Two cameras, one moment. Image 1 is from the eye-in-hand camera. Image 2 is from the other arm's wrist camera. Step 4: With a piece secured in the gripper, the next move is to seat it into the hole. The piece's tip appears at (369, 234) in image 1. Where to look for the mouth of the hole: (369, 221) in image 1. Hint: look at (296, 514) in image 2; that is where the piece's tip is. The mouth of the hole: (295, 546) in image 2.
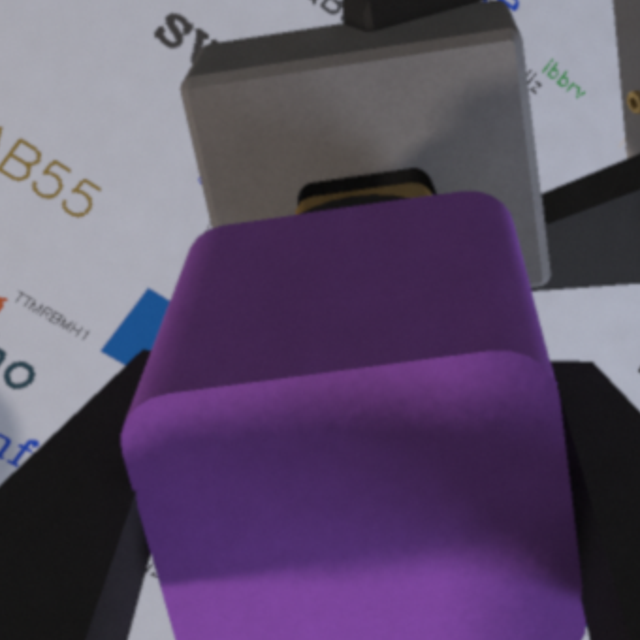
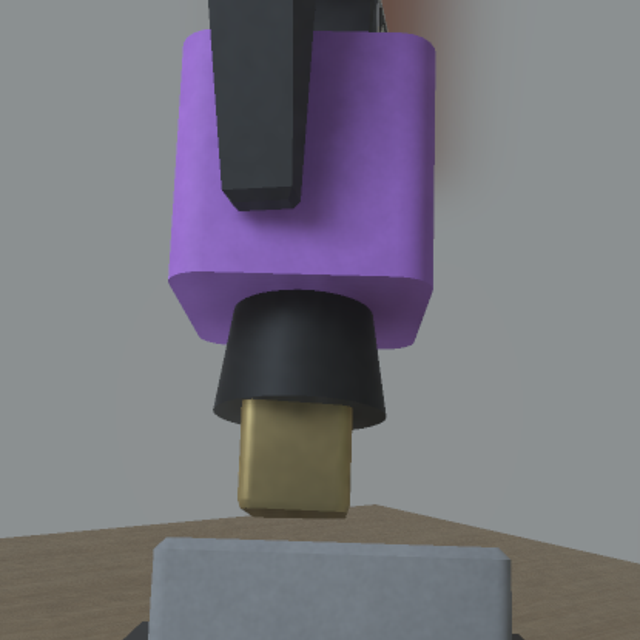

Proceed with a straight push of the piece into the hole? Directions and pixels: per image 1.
Yes. It's lined up and straight, so slide it straight in.
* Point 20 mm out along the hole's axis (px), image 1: (368, 284)
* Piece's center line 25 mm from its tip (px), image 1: (366, 320)
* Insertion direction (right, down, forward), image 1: [0.01, -0.34, 0.94]
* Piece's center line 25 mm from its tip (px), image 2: (302, 348)
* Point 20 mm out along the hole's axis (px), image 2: (300, 410)
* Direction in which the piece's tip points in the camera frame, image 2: [-0.03, 0.98, -0.17]
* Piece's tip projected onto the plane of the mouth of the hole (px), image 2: (295, 546)
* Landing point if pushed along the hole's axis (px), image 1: (369, 221)
